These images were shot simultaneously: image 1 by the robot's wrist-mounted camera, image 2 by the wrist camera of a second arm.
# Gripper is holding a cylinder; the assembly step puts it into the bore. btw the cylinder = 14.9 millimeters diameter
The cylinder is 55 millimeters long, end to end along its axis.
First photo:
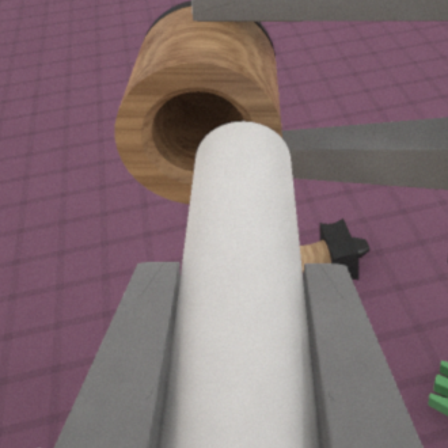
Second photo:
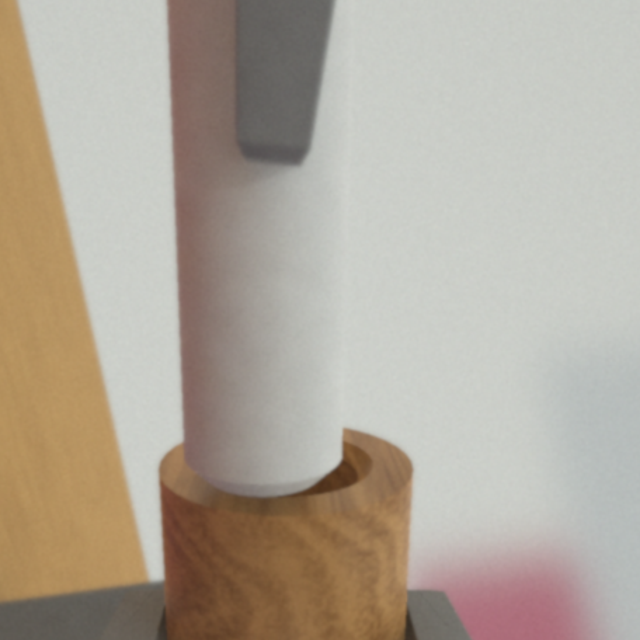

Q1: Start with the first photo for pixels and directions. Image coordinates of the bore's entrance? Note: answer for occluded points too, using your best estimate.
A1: [198, 138]
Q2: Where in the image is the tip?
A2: [243, 155]
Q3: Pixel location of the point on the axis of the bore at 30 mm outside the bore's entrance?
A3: [181, 275]
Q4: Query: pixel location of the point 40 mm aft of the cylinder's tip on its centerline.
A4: [240, 372]
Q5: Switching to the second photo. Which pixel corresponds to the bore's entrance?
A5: [285, 460]
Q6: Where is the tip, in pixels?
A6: [263, 473]
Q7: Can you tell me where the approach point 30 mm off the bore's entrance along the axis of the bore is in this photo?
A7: [285, 163]
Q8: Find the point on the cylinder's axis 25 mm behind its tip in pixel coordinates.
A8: [261, 200]
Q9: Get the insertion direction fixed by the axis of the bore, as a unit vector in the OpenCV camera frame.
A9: [0.00, 0.96, 0.26]
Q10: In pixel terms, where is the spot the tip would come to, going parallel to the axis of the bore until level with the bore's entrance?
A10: [263, 488]
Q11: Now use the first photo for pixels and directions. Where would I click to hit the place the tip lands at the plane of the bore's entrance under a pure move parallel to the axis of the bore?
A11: [243, 149]
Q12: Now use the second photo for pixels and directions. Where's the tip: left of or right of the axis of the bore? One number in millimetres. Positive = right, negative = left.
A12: -2
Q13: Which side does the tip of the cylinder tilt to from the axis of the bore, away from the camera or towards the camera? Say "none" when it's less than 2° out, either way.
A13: none
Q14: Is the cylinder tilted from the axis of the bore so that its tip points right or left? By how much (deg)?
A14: 0°
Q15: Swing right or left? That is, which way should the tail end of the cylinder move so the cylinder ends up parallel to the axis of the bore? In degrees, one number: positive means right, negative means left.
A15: 0
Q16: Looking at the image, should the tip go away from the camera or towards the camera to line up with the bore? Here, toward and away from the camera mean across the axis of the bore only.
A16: away
